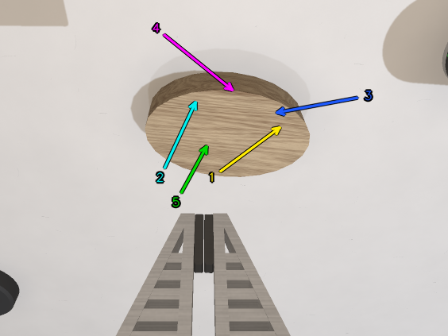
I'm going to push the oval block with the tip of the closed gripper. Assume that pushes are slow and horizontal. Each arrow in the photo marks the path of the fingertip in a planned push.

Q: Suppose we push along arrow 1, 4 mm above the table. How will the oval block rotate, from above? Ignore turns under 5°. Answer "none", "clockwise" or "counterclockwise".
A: counterclockwise
